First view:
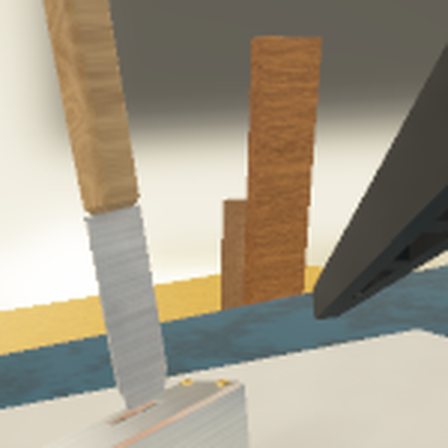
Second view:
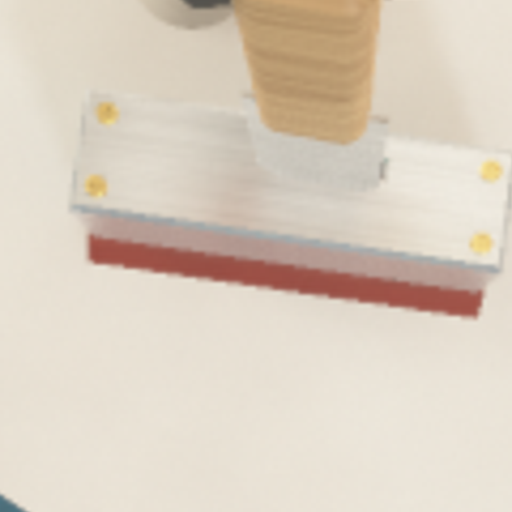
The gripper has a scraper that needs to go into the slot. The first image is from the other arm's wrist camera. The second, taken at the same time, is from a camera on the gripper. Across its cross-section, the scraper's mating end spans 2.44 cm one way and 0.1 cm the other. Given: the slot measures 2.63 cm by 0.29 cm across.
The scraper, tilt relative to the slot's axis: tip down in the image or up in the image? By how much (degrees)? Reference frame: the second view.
down, 1°
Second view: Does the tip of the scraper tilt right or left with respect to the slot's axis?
right
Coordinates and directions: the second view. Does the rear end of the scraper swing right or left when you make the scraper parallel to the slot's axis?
right
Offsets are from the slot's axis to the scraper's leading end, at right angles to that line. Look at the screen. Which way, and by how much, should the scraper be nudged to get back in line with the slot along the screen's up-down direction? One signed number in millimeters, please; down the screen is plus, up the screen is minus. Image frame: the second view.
-5.6 mm
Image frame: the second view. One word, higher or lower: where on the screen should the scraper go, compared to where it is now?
higher
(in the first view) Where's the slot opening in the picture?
(135, 412)
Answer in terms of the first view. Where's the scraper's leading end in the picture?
(147, 401)
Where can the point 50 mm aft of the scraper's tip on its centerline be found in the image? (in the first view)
(118, 240)
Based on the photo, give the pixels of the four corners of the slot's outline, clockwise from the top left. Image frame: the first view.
(107, 423), (154, 400), (161, 401), (114, 424)
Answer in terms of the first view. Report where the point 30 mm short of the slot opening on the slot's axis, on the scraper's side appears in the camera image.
(121, 320)
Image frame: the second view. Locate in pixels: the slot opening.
(322, 160)
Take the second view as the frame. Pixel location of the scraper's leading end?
(319, 183)
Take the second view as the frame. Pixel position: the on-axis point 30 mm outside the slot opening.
(326, 126)
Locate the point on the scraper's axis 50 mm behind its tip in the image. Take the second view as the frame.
(315, 120)
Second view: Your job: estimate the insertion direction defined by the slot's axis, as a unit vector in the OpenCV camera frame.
[-0.04, 0.05, 1.00]
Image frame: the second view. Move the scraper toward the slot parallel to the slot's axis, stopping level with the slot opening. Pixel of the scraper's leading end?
(319, 186)
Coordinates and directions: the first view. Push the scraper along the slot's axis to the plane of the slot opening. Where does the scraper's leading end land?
(148, 412)
